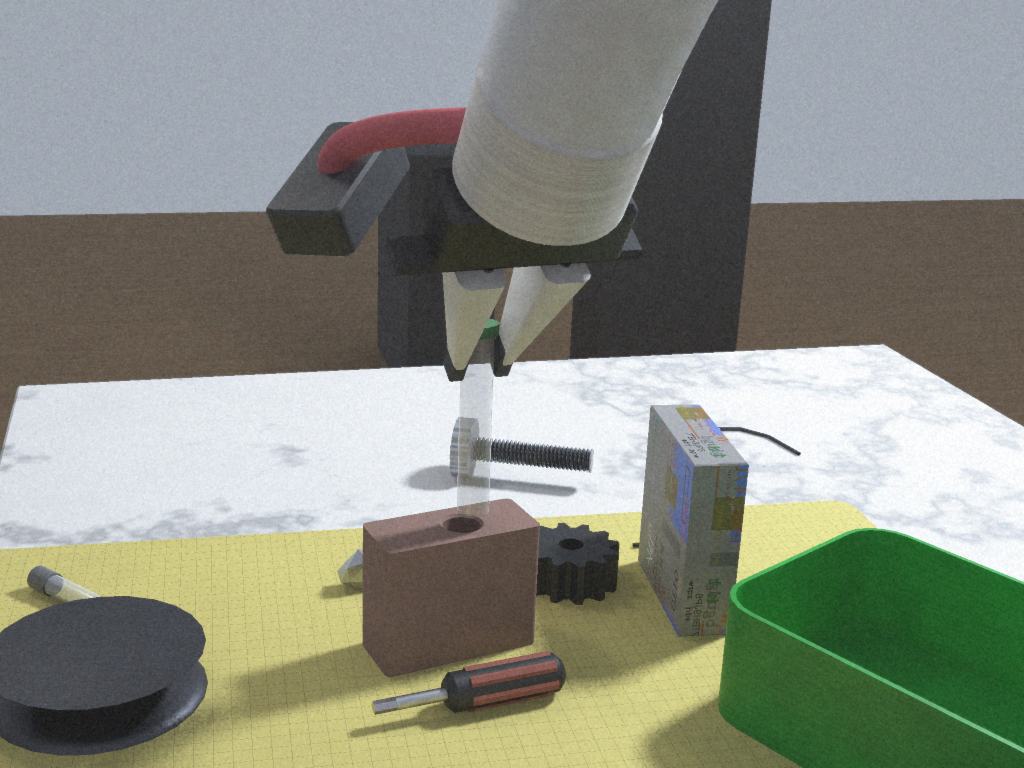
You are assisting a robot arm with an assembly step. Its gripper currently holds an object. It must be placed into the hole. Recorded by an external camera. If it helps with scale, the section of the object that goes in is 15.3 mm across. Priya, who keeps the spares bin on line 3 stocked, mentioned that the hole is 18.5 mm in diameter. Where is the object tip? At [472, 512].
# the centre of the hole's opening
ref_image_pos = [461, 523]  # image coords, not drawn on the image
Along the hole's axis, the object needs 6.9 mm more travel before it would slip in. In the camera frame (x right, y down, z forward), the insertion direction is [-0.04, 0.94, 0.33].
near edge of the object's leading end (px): [472, 518]
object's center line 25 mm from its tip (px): [474, 462]
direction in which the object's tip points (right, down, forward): [-0.04, 0.95, 0.30]
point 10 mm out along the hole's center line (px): [462, 503]
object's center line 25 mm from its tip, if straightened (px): [474, 463]
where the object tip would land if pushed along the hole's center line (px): [472, 525]

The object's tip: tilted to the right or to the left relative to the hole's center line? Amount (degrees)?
0°

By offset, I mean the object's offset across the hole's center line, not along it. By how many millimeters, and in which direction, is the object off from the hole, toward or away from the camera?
2 mm toward the camera

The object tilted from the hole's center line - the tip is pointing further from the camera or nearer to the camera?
nearer

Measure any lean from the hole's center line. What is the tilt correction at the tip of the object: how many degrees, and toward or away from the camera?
2° away from the camera

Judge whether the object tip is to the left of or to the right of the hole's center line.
right

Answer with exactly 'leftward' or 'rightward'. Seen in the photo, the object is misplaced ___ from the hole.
rightward
